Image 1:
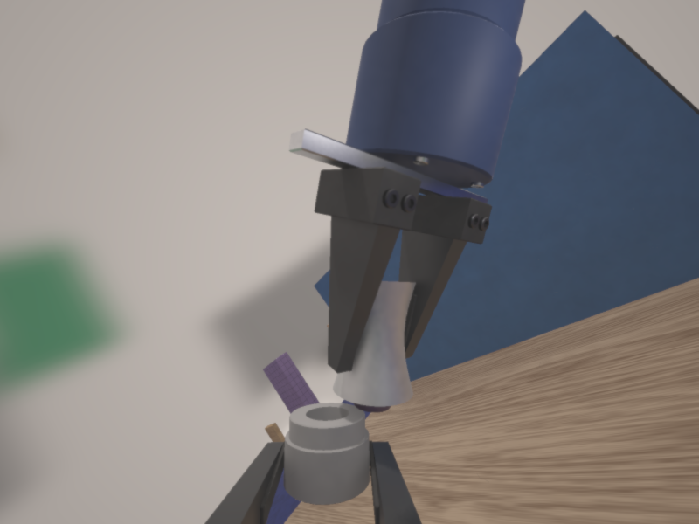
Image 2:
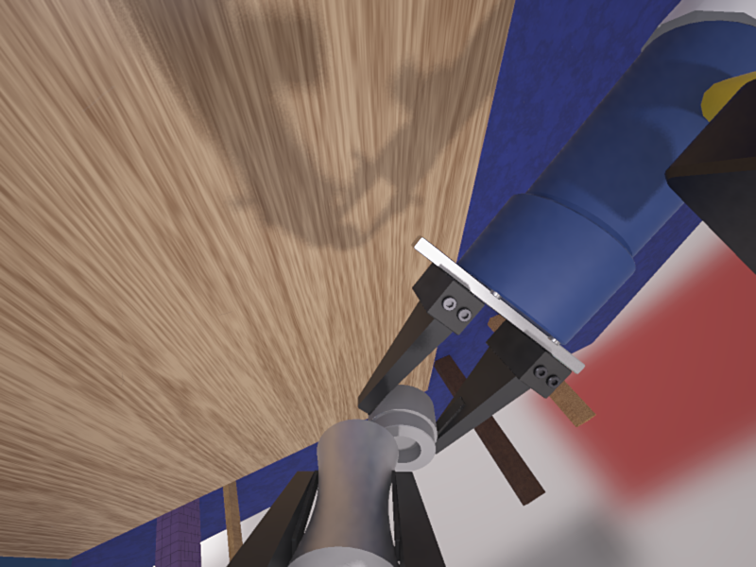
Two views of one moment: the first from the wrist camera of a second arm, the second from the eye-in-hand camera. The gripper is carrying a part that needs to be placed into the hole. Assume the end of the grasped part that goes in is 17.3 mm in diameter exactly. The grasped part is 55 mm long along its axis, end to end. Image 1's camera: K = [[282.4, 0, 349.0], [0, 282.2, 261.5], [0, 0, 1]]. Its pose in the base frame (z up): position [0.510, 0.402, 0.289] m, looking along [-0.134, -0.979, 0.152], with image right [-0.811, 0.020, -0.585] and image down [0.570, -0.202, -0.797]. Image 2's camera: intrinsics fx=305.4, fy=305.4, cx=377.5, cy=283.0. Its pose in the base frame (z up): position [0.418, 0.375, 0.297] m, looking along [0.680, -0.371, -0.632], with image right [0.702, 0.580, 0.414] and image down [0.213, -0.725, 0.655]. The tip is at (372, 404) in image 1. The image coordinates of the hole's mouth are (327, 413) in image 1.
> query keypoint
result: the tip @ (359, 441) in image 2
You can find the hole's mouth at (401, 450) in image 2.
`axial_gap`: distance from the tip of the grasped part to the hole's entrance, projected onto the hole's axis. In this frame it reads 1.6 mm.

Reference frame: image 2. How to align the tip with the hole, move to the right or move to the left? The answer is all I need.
right
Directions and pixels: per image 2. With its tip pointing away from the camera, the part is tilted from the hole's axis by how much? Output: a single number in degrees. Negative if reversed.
8
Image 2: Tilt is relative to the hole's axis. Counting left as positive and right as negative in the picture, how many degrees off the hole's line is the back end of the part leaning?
-2°
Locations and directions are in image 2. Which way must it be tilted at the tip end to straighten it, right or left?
right
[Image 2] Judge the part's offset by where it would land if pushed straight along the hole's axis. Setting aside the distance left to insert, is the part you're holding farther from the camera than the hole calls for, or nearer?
Nearer
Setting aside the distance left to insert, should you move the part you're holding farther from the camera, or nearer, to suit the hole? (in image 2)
Farther
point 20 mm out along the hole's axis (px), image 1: (327, 363)
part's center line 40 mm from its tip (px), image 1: (375, 313)
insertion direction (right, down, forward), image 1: [0.01, 0.98, -0.20]
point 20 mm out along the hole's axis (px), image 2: (401, 494)
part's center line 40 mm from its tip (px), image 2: (349, 535)
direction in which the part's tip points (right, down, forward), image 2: [0.02, -0.28, 0.96]
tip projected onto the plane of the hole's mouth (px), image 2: (359, 438)
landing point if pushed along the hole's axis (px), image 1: (372, 407)
